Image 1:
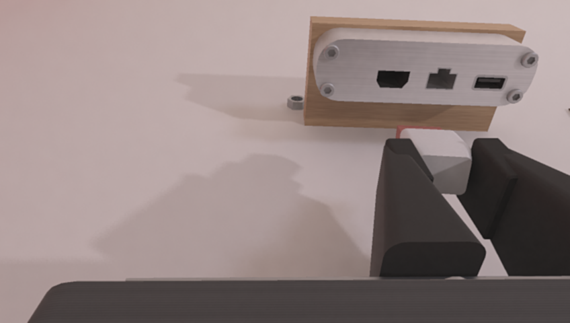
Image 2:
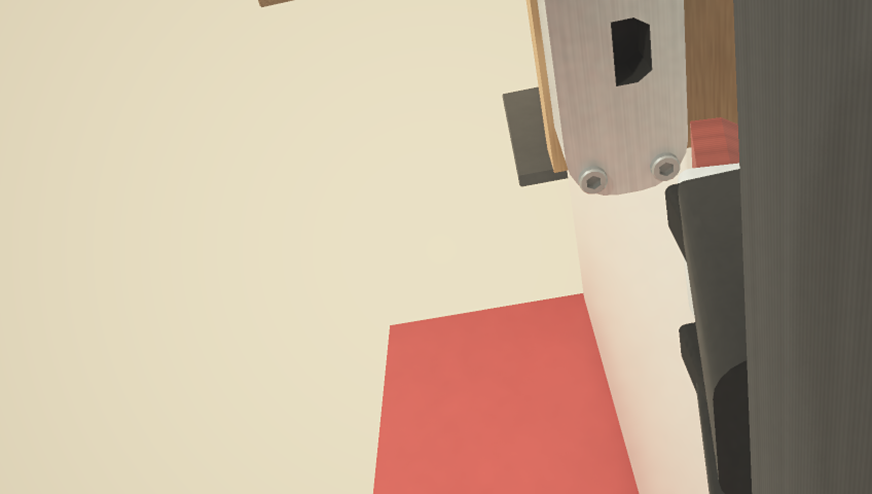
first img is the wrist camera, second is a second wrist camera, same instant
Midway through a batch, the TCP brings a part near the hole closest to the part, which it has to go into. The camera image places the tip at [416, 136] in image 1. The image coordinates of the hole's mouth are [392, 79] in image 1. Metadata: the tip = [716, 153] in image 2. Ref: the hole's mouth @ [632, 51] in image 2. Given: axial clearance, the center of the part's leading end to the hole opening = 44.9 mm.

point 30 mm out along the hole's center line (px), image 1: [413, 108]
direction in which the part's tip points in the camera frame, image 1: [0.13, -0.36, 0.92]
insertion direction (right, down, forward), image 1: [0.00, -0.55, 0.84]
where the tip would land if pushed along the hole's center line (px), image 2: [649, 59]
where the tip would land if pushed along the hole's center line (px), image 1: [385, 86]

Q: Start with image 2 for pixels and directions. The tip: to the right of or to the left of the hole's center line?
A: right

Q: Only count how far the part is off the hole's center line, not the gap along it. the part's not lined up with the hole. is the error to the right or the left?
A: to the right

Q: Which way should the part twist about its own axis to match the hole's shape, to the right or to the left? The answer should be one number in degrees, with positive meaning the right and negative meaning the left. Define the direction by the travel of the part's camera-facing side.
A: 2

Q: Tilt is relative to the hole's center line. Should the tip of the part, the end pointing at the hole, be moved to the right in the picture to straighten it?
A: No

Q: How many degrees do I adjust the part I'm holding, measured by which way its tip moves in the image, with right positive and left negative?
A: -9°

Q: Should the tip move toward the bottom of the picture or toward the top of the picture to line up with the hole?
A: up

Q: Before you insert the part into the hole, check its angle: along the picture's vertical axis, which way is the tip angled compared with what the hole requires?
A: Up

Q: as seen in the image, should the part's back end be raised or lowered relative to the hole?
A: it should be raised.

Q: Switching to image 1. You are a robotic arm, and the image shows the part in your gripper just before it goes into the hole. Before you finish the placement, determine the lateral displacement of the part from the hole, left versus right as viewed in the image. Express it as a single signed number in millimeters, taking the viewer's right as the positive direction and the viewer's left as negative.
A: -2.6 mm
